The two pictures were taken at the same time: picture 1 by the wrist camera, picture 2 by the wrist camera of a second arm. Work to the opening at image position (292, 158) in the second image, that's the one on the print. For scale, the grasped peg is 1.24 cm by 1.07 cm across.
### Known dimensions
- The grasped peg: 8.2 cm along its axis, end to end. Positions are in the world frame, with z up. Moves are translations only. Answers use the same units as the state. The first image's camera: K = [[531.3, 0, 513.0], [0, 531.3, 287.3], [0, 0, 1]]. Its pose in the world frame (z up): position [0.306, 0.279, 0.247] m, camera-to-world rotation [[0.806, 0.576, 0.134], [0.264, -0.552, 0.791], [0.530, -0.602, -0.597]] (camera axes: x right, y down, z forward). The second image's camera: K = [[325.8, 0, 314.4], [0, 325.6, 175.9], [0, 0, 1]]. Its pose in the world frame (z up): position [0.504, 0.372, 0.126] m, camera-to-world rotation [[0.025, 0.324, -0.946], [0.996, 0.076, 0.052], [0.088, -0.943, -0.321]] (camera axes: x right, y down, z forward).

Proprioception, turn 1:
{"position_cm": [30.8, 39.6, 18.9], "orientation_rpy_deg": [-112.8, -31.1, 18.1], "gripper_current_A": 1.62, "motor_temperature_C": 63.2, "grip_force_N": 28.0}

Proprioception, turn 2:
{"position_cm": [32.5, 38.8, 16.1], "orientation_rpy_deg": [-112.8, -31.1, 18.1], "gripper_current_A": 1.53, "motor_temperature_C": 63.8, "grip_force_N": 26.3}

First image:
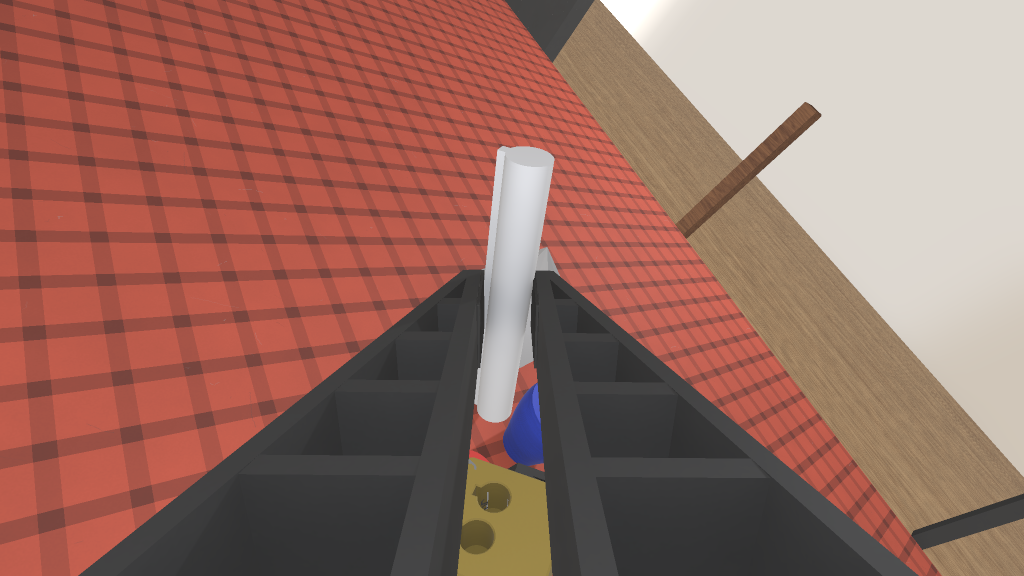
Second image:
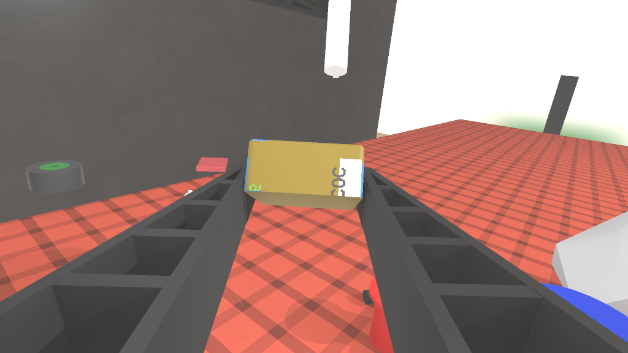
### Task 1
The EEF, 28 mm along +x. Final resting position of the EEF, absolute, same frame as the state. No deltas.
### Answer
[35.3, 38.8, 16.1]

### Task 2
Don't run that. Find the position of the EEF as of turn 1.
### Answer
[30.8, 39.6, 18.9]

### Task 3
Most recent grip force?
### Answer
26.3 N

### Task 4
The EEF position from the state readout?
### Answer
[32.5, 38.8, 16.1]
